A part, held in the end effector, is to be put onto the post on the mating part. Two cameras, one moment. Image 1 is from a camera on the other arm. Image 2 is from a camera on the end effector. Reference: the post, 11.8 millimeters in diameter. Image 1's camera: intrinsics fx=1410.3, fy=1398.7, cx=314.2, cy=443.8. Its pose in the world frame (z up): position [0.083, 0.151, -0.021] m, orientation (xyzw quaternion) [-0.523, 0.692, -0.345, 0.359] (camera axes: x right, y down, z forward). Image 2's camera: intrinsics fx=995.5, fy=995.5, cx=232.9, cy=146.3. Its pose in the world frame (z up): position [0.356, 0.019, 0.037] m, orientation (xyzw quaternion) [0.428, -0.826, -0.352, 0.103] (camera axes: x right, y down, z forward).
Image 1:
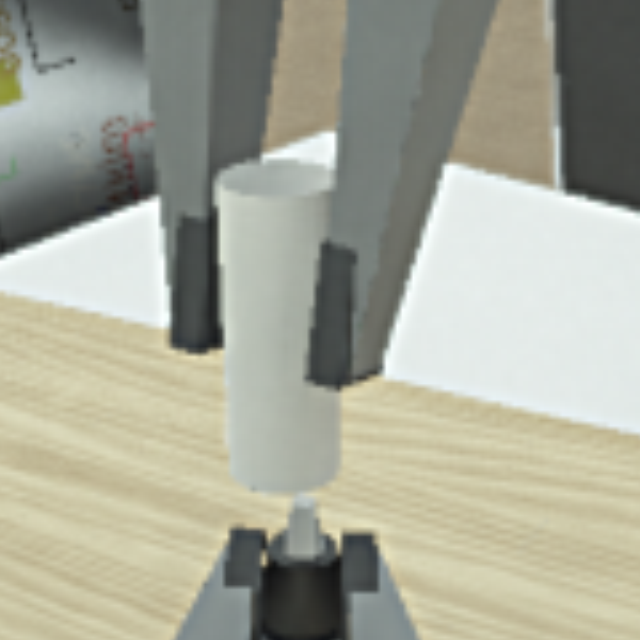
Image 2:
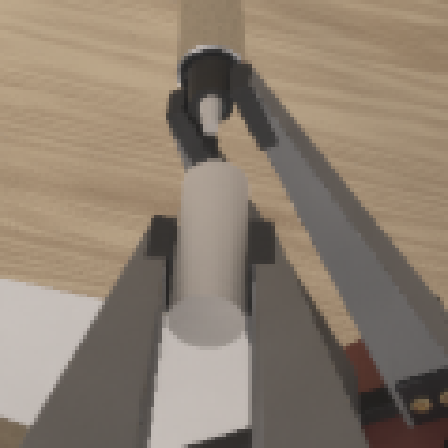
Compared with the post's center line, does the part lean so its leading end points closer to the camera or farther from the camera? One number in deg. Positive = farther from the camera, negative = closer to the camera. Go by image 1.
-2
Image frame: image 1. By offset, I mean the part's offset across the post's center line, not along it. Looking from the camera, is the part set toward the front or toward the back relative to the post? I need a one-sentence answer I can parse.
It is set toward the front.
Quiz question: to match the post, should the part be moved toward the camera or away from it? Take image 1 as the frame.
Away from it
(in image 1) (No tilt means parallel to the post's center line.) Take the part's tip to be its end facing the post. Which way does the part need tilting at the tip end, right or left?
Left
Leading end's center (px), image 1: x=284, y=468
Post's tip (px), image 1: x=304, y=500
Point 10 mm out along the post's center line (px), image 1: x=305, y=441
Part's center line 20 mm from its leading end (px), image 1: x=281, y=335
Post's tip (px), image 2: x=211, y=128
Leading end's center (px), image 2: x=216, y=185
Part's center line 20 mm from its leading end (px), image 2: x=211, y=246
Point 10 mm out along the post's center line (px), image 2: x=211, y=155
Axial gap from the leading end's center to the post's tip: 10 mm
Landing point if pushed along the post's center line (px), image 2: x=216, y=156
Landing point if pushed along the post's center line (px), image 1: x=283, y=530
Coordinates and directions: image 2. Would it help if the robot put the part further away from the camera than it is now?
No
